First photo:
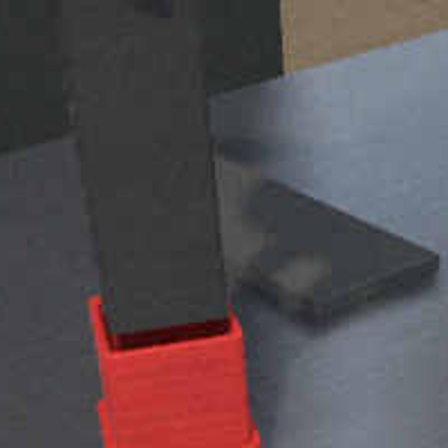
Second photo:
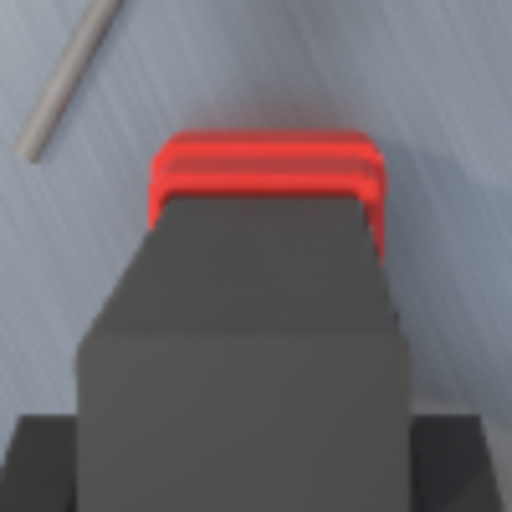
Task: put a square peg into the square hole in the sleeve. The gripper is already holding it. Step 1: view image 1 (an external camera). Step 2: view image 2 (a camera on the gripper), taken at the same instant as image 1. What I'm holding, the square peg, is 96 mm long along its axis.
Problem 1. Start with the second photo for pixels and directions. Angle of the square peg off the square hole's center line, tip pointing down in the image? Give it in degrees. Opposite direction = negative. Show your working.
Tip at [264, 295]
50 mm back along its center line: [256, 375]
If it were straight, that would be at [254, 375]
The difference has a component of 0.0 px down in the image
At about 9.35 px/mm, that's 0.0 / 9.35 = 0.0 mm
Its back end leans asin(0.0 / 50) = 0° that way
So: 0
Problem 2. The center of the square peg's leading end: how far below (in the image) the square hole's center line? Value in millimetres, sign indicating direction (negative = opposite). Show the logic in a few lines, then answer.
Tip at [264, 295], square hole at [263, 290]
Gap along the axis ≈ 3.6 mm
Pushed straight in, it lands at [264, 291]
Its miss has a component of 0.6 px down in the image
Scale that way ≈ 7.32 px/mm
Offset = 0.6 / 7.32 = 0.1 mm
So: 0.1
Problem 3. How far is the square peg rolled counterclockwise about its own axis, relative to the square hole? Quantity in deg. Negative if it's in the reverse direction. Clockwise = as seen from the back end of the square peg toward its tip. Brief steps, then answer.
Across its tip, its midline runs from [164, 295] to [363, 295]
Matched to the square hole, that would run from [164, 295] to [363, 295]
So it's rolled about 0°
So: 0
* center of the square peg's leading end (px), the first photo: [161, 300]
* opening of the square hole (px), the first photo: [162, 315]
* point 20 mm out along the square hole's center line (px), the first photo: [152, 232]
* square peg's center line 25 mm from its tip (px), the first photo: [147, 193]
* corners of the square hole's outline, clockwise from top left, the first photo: [97, 299], [210, 282], [232, 332], [111, 351]
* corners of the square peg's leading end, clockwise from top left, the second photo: [164, 196], [364, 196], [363, 393], [165, 393]
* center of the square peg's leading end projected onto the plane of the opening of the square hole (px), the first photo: [163, 315]
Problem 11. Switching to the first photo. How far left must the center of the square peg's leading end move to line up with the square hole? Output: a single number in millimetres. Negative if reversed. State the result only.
0.1
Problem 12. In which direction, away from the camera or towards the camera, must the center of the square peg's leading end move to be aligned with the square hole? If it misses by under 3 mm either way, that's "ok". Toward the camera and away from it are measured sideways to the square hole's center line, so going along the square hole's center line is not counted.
ok
